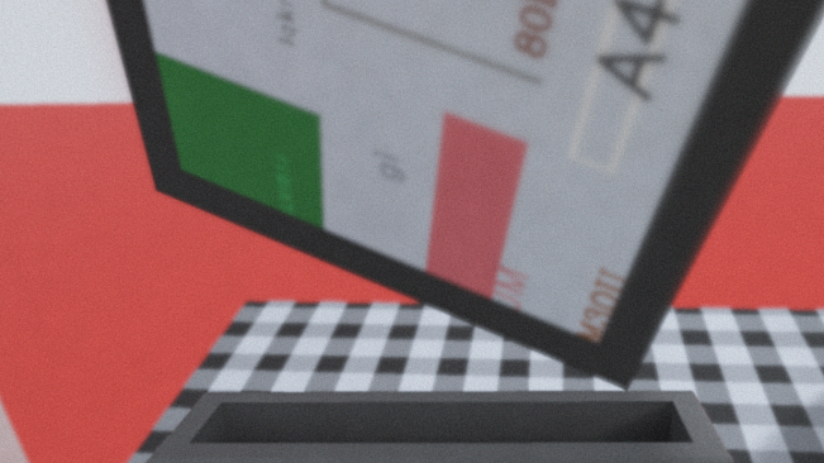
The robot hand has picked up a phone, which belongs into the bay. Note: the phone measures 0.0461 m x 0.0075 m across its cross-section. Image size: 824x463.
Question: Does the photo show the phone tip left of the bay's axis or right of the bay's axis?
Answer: Left
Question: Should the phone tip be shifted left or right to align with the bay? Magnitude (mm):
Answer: 4 mm right
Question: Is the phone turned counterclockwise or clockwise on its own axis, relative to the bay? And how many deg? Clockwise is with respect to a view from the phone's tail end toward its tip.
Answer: 20 deg clockwise
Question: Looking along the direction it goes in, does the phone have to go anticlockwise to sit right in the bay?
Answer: Yes
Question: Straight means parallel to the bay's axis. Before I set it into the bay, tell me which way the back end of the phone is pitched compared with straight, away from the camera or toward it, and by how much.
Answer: Toward the camera by 31°
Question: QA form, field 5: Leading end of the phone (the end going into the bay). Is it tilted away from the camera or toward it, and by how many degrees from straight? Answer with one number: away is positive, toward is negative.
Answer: 31°
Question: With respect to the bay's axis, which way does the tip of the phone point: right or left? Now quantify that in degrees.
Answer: 6 deg left
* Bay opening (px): (442, 421)
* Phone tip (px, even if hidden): (397, 263)
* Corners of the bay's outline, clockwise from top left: (221, 402), (672, 401), (693, 442), (188, 443)
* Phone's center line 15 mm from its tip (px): (407, 128)
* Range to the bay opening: 7.2 cm
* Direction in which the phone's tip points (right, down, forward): [-0.14, 0.65, 0.75]
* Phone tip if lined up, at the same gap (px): (436, 263)
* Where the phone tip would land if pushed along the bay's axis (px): (405, 421)
